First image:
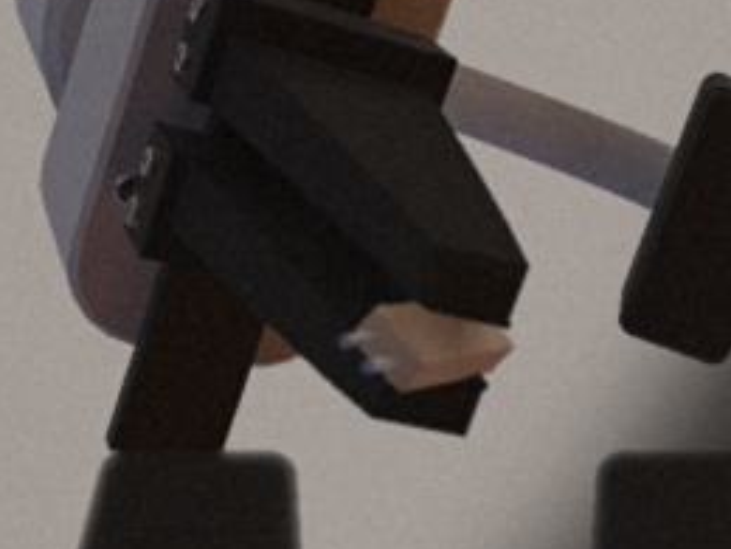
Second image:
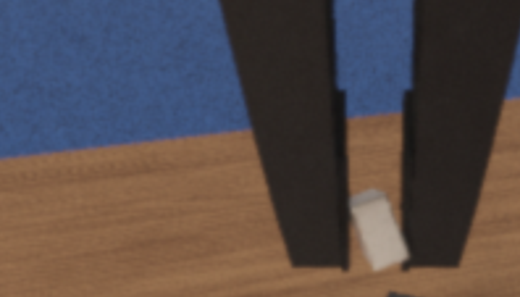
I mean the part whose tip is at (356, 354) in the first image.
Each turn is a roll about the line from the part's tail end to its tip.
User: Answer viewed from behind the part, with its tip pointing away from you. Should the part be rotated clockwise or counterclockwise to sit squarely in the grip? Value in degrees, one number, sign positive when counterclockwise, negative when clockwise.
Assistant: -21
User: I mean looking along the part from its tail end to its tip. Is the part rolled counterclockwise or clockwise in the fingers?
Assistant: Counterclockwise
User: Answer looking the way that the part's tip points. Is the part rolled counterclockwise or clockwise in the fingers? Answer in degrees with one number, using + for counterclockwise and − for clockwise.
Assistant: 21
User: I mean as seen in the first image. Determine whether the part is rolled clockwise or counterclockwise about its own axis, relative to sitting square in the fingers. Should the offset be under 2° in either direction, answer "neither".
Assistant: Clockwise
